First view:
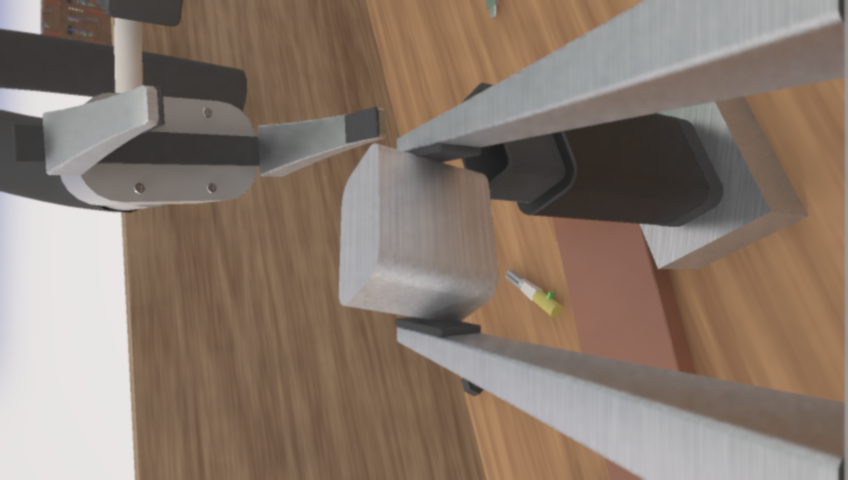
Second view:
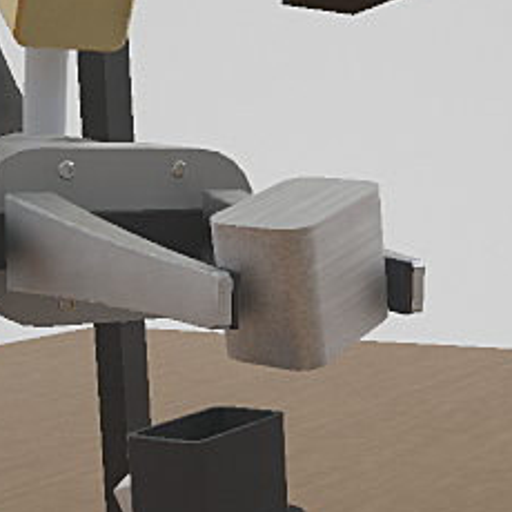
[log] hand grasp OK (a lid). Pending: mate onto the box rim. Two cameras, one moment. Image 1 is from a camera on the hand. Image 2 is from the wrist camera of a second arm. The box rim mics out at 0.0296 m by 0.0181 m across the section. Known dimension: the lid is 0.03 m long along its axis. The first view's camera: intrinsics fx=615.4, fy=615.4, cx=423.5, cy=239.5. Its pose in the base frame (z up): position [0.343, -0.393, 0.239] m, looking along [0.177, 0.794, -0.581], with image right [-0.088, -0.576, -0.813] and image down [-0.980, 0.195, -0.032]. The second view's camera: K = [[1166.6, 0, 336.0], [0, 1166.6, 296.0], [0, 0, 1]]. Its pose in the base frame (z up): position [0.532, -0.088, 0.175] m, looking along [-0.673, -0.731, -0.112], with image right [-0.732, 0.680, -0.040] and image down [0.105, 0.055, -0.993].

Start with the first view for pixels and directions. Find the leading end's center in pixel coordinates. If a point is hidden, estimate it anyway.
(468, 248)
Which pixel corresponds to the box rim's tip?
(479, 140)
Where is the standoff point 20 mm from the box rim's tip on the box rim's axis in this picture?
(421, 130)
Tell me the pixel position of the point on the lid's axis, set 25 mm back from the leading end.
(377, 227)
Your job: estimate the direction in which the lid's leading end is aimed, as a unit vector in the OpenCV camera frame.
[0.89, 0.20, 0.41]
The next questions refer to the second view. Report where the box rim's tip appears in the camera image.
(207, 423)
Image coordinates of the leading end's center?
(310, 334)
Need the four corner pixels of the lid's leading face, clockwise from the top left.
(216, 358), (306, 299), (397, 312), (314, 375)
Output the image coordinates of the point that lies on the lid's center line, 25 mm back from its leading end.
(299, 223)
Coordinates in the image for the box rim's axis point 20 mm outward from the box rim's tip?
(202, 321)
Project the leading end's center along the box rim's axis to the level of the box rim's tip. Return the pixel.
(312, 393)
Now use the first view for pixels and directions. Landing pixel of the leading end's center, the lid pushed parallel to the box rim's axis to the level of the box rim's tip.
(505, 249)
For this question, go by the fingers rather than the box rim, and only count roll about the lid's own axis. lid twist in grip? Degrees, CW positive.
-28°
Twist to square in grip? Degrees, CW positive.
+28°
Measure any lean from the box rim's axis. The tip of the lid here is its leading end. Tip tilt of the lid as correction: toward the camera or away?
As correction, the tip should be tilted 12° away from the camera.
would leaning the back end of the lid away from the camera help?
no
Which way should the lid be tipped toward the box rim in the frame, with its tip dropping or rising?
rising
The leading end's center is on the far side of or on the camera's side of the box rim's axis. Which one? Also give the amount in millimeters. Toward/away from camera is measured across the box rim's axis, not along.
Camera's side, 15.7 mm
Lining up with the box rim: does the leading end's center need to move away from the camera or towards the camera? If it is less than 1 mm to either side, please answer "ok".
Away
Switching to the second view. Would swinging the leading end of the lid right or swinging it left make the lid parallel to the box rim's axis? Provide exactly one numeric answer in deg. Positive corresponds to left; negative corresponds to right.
4
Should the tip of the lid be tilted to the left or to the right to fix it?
The tip should be tilted to the left.
